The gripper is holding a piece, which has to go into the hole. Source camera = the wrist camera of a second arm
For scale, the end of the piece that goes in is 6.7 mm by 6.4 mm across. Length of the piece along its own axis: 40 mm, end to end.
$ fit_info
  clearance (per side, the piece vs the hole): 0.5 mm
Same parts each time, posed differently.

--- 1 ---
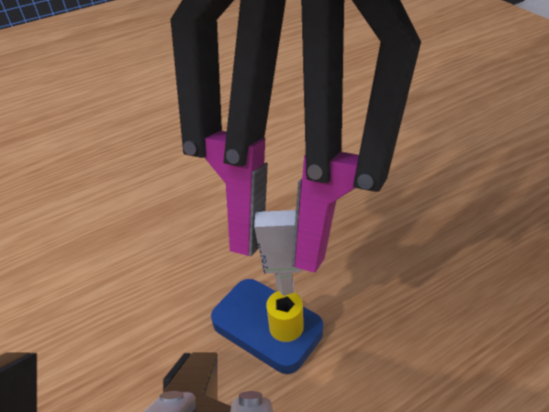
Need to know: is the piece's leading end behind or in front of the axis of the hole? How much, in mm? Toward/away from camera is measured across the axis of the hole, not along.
behind, 1 mm

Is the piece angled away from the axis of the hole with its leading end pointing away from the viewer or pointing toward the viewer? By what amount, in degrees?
away, 3 degrees

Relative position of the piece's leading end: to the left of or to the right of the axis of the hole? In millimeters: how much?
right, 1 mm

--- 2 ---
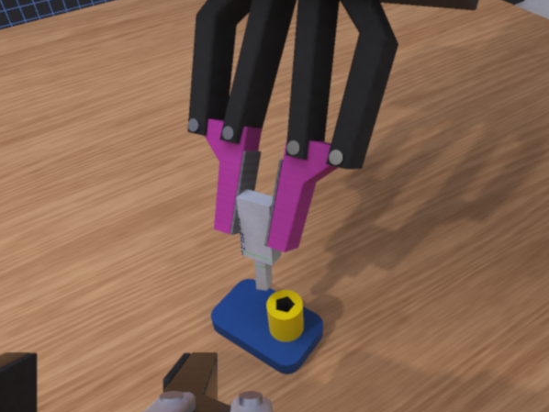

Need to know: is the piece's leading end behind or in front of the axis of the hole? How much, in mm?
behind, 6 mm

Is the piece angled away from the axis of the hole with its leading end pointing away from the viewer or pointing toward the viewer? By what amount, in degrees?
toward, 11 degrees

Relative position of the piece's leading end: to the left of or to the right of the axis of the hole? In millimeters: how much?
left, 7 mm
